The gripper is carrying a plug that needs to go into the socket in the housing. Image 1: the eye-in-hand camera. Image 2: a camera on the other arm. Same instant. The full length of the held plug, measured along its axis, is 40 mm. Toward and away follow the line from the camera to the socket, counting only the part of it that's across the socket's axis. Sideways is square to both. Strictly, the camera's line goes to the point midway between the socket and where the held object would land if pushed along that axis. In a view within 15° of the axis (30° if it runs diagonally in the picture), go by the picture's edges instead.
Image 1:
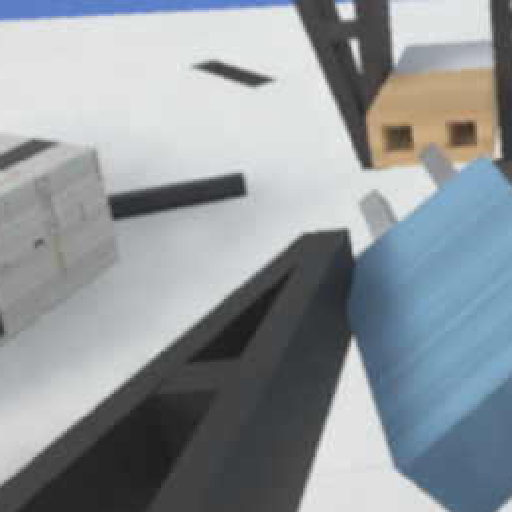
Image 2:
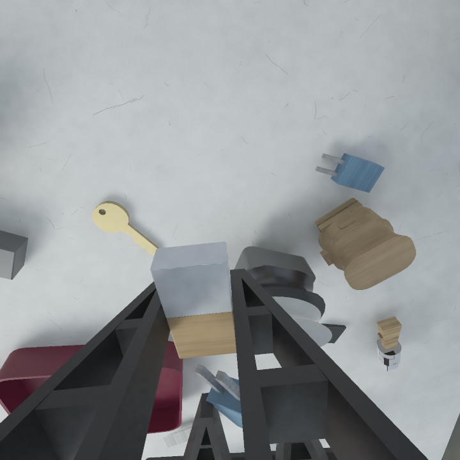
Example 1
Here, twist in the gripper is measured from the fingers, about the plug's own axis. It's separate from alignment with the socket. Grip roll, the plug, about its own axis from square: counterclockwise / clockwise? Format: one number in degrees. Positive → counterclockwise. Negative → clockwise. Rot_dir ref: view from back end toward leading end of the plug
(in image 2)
+28

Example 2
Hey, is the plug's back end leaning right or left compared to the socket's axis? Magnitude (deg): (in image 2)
right, 22°

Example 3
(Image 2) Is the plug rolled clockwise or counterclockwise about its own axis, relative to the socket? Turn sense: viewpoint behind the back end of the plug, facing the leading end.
counterclockwise

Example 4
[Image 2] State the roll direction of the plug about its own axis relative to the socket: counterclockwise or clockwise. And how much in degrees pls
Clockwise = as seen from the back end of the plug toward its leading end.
counterclockwise, 30°
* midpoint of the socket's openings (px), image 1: (431, 138)
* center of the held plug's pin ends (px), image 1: (402, 178)
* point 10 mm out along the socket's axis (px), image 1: (420, 173)
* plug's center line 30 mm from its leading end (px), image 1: (489, 332)
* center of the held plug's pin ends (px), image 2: (209, 372)
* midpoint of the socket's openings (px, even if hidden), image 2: (208, 343)
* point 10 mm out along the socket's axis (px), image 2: (213, 363)
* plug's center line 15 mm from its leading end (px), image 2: (231, 393)
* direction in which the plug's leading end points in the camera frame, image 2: [-0.45, -0.73, -0.51]
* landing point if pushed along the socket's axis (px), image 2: (203, 346)
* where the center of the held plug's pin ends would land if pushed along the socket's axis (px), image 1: (418, 133)
